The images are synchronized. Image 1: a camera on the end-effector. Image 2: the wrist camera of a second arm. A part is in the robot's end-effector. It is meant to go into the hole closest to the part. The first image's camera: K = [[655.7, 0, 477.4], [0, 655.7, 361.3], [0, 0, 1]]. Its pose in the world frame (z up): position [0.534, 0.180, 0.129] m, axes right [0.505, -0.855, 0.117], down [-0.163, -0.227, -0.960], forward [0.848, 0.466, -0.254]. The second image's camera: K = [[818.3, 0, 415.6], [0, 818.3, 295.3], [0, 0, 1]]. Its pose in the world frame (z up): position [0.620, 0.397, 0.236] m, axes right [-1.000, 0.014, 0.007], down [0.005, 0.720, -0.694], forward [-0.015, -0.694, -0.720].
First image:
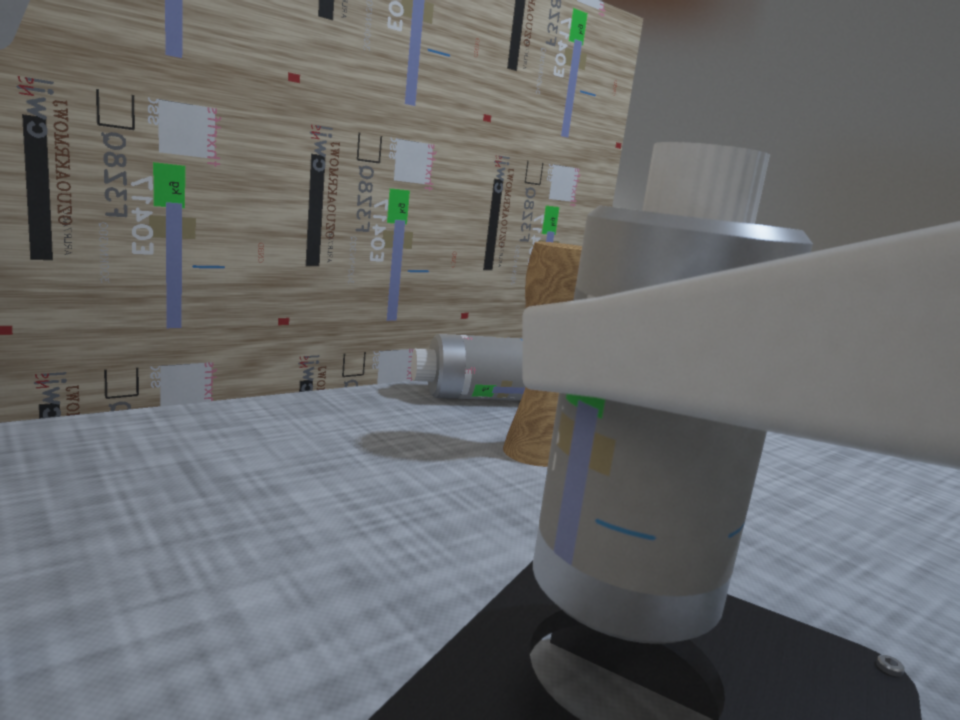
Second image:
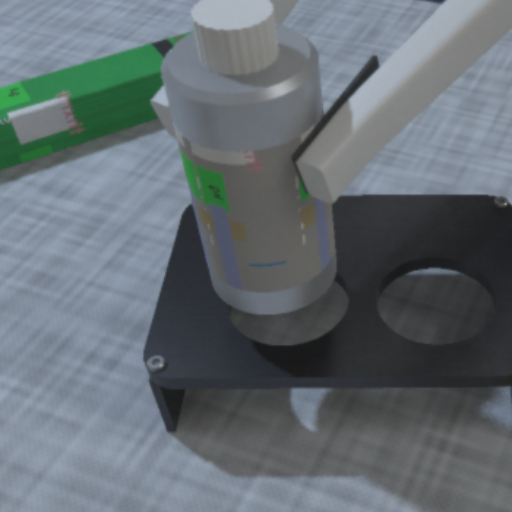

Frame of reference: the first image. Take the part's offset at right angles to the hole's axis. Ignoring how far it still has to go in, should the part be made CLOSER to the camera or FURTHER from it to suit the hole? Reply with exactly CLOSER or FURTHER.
CLOSER
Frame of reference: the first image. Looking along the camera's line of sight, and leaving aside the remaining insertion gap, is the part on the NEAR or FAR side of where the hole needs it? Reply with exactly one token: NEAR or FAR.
FAR
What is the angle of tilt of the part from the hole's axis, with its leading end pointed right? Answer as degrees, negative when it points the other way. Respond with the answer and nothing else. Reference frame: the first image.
0
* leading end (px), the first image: [623, 586]
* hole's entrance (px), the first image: [624, 664]
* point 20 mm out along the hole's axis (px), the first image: [641, 583]
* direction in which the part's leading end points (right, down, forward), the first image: [-0.12, 0.96, 0.25]
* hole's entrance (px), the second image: [288, 299]
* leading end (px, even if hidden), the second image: [275, 273]
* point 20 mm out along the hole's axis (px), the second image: [282, 256]
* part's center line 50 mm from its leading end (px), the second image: [254, 145]
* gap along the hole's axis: 16 mm
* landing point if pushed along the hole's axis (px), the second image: [280, 307]
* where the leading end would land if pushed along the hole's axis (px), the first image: [611, 651]
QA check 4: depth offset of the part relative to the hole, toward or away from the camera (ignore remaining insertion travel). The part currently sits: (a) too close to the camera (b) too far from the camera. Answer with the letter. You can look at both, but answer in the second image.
a
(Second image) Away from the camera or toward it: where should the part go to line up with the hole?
Away from it
